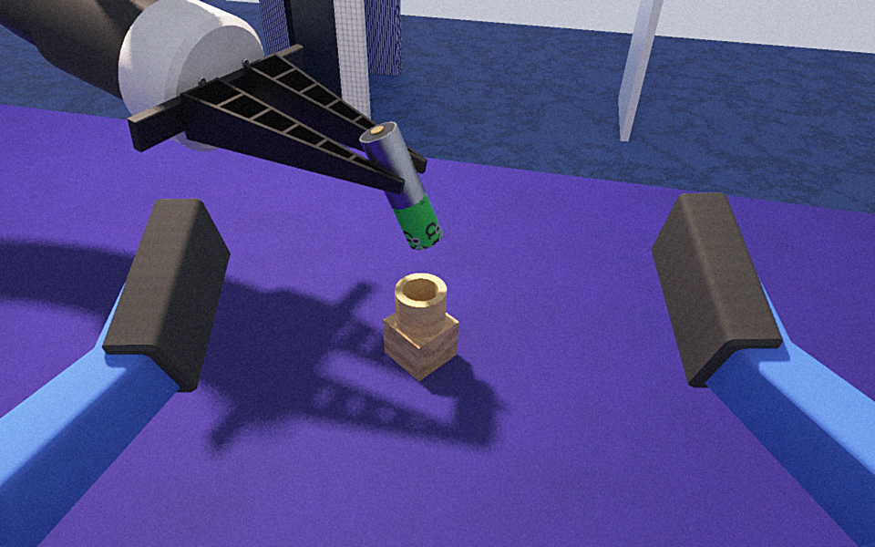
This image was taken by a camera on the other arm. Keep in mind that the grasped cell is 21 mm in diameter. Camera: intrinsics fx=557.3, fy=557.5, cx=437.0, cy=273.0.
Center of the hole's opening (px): (420,289)
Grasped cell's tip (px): (426,239)
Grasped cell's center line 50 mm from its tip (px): (393,165)
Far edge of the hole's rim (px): (420,278)
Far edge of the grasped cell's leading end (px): (426,229)
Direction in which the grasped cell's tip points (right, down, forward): [0.34, 0.75, 0.56]
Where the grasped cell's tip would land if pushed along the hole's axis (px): (426,287)
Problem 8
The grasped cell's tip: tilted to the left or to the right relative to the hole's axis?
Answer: Right
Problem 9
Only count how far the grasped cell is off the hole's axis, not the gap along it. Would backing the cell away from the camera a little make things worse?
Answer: Yes
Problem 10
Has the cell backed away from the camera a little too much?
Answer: Yes
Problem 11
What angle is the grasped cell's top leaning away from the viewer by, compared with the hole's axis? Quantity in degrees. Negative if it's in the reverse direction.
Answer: 3
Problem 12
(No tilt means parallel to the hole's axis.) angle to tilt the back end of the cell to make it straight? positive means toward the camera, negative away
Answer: +3°
